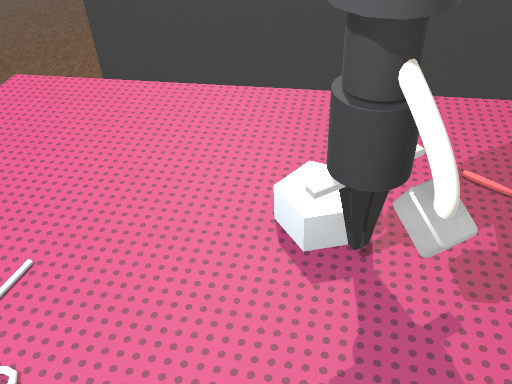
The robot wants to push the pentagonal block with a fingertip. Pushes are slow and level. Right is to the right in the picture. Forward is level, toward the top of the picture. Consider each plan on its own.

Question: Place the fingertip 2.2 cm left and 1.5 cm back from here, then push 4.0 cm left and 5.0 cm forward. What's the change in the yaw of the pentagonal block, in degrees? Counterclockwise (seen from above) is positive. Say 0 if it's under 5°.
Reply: -40

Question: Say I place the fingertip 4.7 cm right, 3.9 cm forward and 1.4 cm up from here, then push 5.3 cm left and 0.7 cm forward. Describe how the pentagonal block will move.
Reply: It slides along with almost no turn.
